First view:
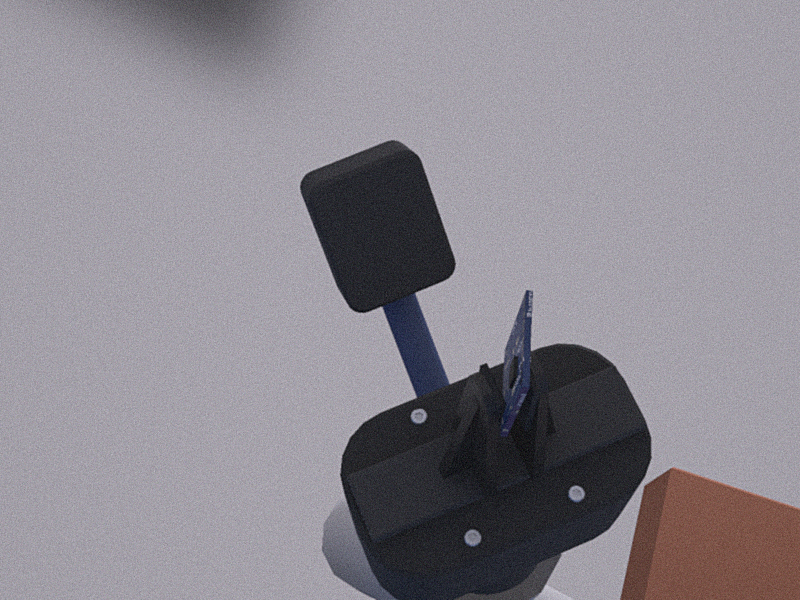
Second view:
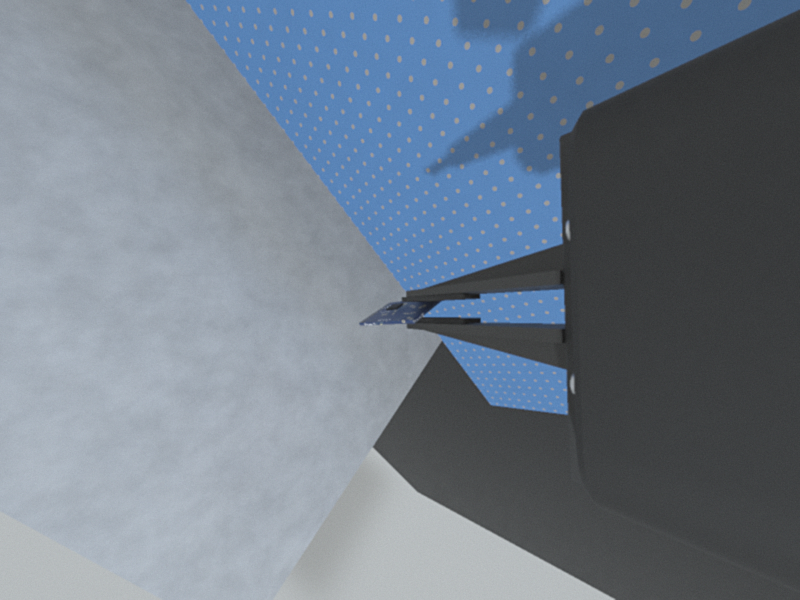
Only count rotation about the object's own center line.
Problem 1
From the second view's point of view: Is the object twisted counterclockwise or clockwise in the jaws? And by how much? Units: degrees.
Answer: Counterclockwise, 27 degrees
